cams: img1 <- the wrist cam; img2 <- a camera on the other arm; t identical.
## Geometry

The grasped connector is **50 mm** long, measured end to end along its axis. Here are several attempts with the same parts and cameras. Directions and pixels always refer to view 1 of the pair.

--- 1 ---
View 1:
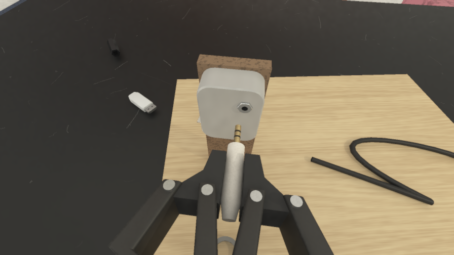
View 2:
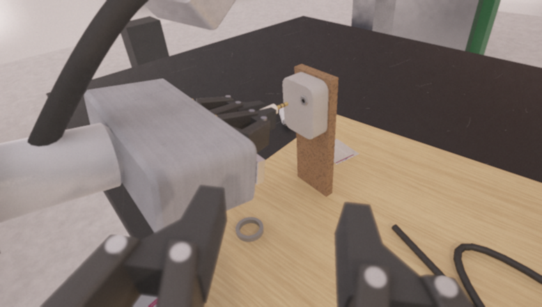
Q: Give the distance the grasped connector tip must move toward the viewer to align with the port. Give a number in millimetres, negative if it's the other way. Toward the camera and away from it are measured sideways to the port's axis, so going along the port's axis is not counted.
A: -2.4

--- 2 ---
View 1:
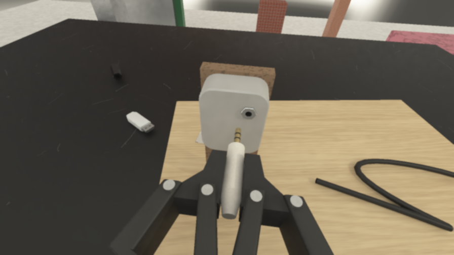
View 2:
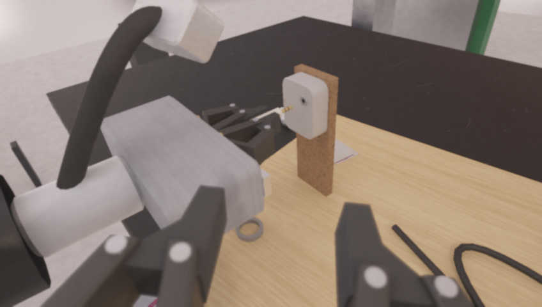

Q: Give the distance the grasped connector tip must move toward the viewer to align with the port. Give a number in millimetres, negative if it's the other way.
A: 4.2

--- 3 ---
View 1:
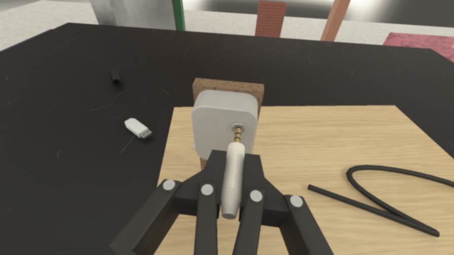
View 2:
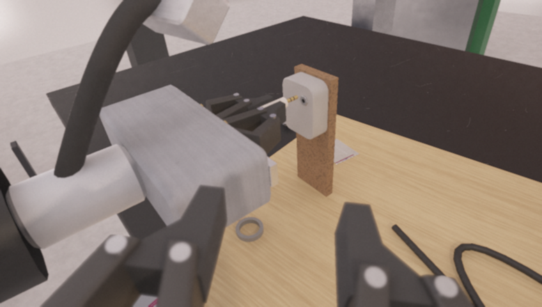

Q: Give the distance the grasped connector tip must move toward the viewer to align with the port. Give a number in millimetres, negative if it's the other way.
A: -6.5

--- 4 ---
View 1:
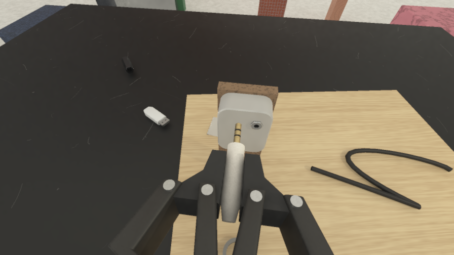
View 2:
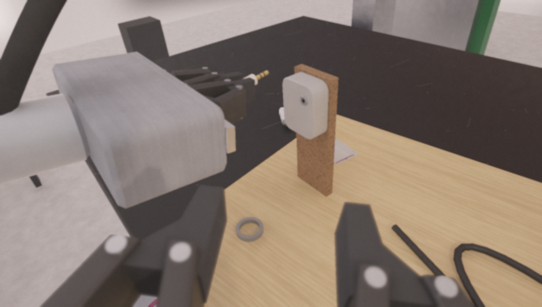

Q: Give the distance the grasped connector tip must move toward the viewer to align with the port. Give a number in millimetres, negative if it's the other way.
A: -31.6

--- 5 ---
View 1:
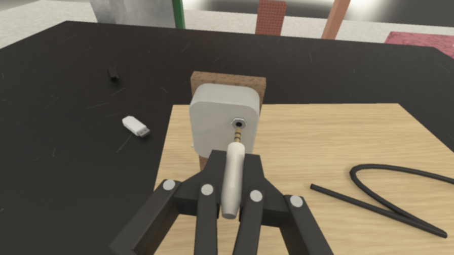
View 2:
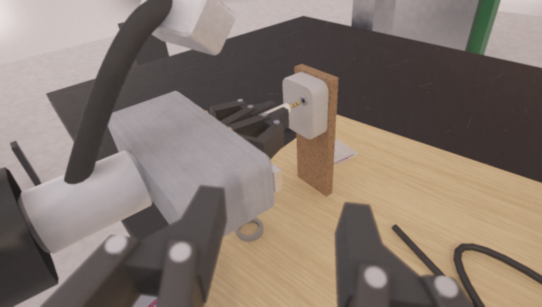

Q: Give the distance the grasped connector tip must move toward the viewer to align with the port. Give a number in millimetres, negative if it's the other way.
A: 0.0

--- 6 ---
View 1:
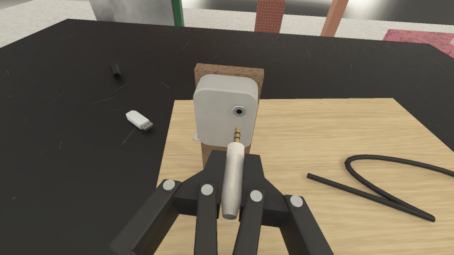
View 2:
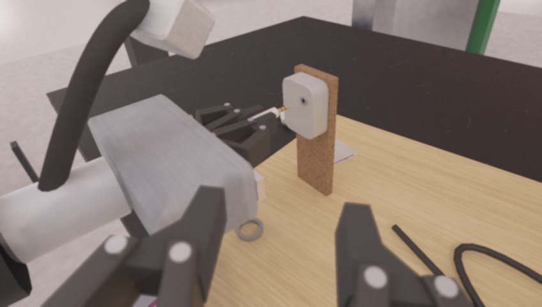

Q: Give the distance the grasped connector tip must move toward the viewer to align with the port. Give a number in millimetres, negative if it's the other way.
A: -1.3
